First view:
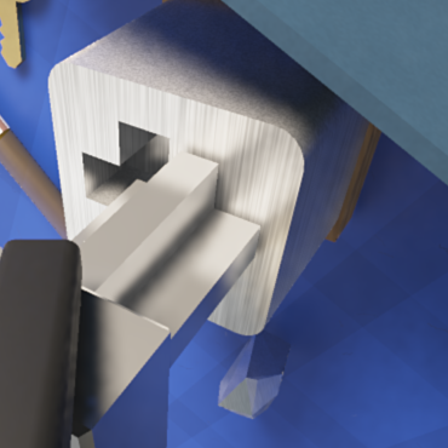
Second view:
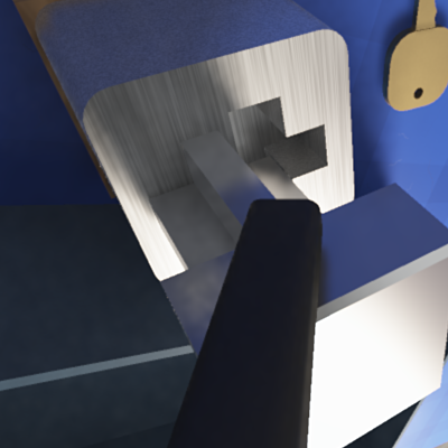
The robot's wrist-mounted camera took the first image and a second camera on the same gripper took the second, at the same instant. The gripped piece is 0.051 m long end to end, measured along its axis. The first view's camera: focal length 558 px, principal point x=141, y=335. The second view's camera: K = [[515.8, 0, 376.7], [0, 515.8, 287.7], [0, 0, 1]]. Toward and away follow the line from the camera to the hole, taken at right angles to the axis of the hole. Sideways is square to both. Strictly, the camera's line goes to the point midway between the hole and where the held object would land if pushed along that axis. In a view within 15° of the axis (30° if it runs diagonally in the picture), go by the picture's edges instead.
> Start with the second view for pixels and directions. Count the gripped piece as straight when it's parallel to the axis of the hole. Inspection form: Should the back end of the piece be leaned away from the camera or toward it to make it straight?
The back end should be leaned 2° away from the camera.
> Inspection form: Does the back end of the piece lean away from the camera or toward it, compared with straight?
The back end leans 2° toward the camera.
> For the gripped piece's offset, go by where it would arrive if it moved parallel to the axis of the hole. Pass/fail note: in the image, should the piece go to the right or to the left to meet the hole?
To the right
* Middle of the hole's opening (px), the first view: x=143, y=198
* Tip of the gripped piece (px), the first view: x=195, y=217
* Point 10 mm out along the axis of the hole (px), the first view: x=111, y=227
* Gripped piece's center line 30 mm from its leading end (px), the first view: x=92, y=329
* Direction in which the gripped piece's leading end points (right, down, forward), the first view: [0.55, -0.65, 0.52]
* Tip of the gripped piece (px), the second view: x=216, y=191
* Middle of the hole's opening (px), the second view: x=266, y=167
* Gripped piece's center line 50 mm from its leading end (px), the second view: x=352, y=375
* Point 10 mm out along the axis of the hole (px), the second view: x=289, y=194
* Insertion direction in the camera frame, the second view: [-0.55, -0.63, 0.55]
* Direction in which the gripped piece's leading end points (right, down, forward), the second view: [-0.55, -0.61, 0.57]
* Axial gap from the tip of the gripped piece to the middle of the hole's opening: 1 mm
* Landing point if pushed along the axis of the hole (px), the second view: x=214, y=189
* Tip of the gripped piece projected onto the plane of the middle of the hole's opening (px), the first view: x=196, y=215
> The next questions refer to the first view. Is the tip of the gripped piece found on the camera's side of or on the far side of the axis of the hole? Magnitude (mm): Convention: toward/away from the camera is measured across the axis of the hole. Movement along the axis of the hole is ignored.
Camera's side, 7 mm
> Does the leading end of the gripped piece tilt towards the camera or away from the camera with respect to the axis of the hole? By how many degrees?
Towards, 2°
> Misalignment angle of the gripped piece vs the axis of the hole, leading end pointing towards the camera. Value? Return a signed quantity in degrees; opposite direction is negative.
+2
